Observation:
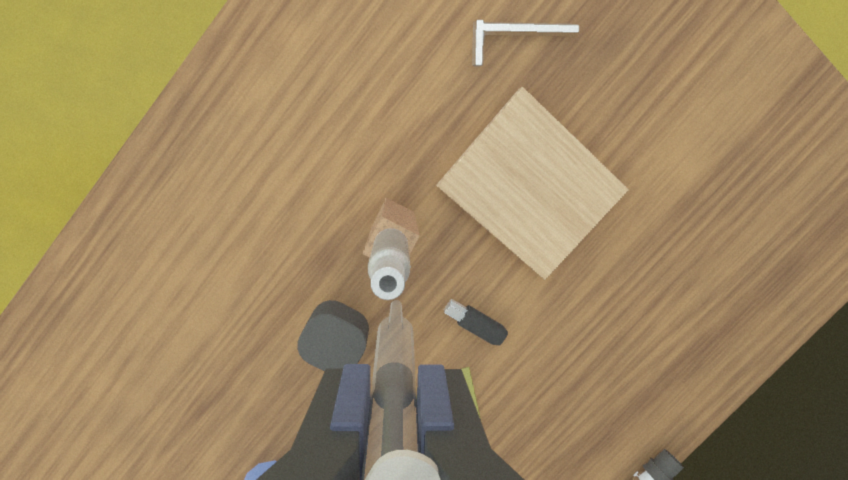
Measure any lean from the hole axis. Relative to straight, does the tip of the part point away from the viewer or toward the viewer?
toward

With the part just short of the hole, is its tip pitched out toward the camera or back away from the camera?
Out toward the camera

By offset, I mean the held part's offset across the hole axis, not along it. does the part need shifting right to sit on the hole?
no

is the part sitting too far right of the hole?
yes
